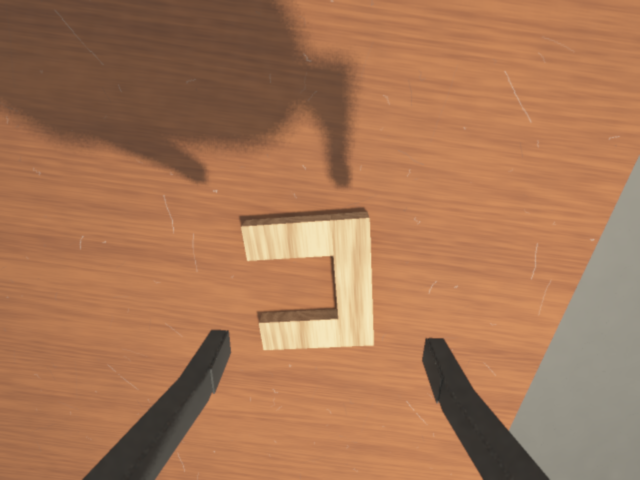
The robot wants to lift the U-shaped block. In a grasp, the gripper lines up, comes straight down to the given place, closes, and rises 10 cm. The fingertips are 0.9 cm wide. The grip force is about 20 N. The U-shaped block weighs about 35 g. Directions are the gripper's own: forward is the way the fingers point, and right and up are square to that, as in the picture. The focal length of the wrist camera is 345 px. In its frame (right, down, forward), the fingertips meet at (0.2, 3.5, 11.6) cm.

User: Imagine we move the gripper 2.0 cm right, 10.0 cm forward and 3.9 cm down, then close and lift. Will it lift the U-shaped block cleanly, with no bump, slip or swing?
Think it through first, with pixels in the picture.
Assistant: Open fingertips: (308, 291) and (409, 294)
Their height above the table: 1.5 cm
Way in: clear.
Between the pads: nothing. They close 0.2 cm short of it.
Answer: No
